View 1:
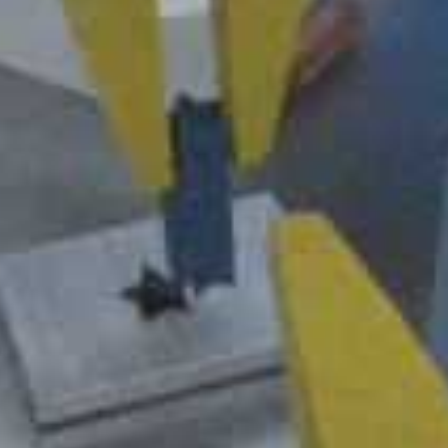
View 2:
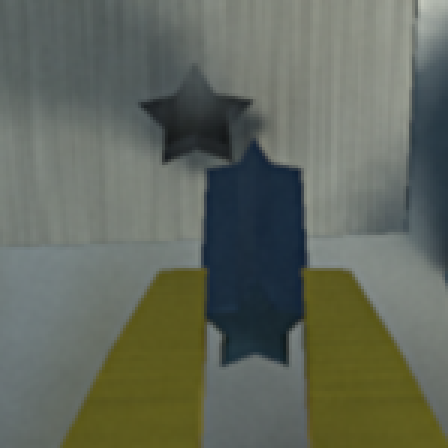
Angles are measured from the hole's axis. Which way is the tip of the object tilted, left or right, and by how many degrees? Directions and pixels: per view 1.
Right, 3 degrees
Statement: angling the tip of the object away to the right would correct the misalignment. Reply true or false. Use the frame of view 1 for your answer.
false
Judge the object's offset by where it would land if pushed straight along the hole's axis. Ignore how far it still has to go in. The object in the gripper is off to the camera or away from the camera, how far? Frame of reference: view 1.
To the camera, 2.8 mm.
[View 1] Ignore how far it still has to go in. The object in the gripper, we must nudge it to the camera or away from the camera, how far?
Away from the camera, 2.8 mm.
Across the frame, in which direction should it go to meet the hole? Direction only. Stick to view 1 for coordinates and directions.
left
